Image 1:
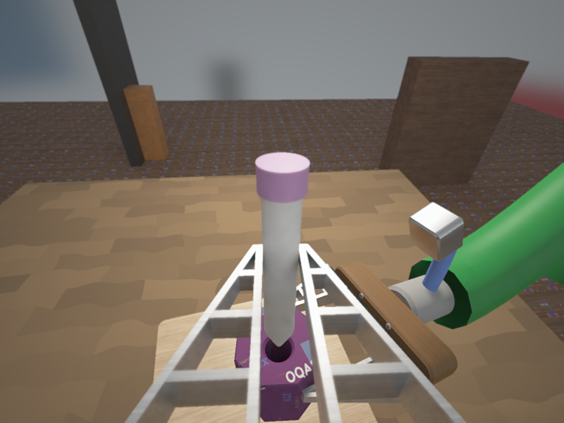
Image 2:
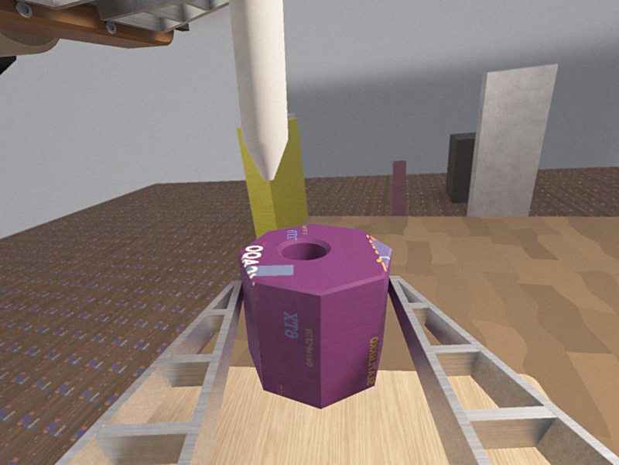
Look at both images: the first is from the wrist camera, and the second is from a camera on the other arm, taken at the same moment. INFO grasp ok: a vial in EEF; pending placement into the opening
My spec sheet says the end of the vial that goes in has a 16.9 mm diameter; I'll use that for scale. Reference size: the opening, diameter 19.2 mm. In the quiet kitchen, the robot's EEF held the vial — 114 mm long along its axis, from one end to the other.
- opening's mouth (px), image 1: [278, 347]
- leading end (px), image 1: [278, 343]
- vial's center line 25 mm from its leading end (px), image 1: [279, 315]
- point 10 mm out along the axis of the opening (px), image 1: [277, 339]
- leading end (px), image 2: [268, 179]
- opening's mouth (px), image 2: [303, 248]
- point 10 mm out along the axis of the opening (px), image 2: [303, 225]
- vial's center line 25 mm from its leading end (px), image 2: [263, 111]
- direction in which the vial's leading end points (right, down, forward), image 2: [0.01, 0.91, 0.42]
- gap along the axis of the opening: 28.6 mm
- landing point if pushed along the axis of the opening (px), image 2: [272, 244]
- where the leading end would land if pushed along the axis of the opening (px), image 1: [280, 368]
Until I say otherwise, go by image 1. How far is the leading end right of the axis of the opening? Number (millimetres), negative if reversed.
+0.5
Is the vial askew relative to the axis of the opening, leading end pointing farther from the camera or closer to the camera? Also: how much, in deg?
1° closer
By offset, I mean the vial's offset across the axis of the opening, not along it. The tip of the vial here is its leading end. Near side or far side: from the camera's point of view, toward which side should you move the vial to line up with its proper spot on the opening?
Far side
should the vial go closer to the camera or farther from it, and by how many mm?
farther from the camera, 14.2 mm
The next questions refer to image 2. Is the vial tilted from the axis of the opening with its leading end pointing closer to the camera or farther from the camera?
farther
